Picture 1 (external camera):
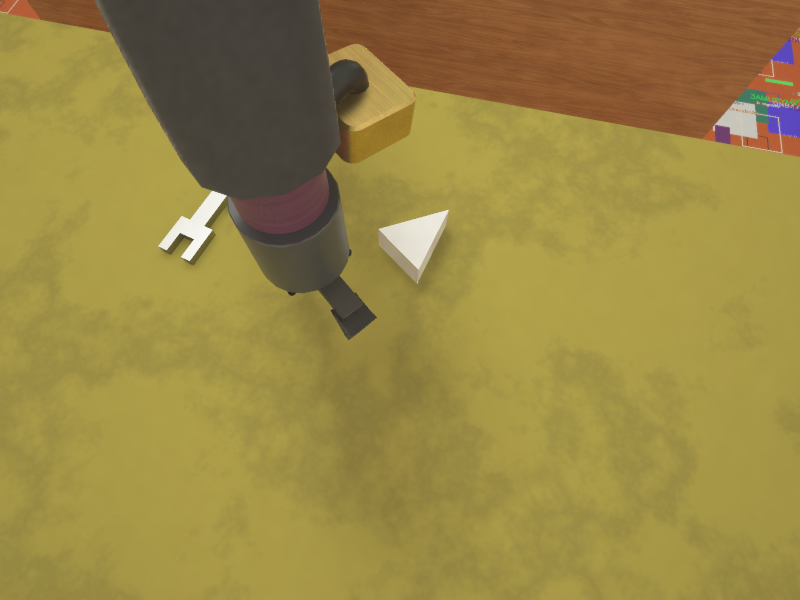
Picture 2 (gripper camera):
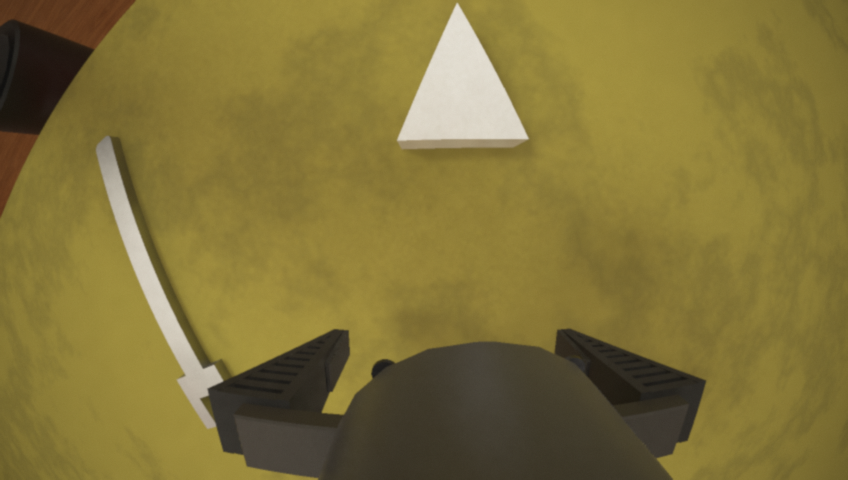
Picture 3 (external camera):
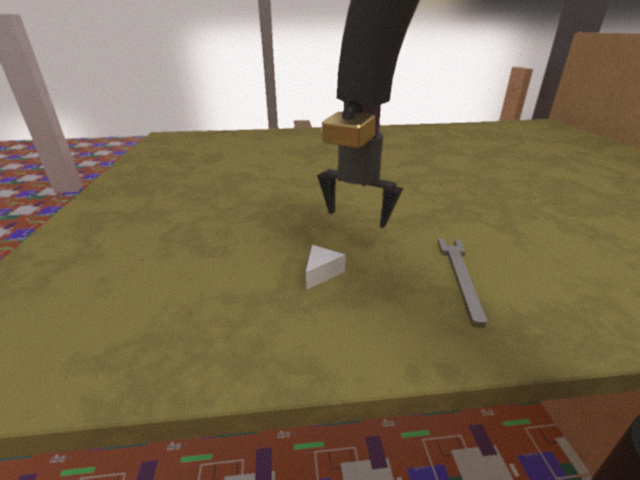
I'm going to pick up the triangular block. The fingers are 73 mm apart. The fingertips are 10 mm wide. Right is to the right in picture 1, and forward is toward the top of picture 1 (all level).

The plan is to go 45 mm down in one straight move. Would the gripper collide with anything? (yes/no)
yes
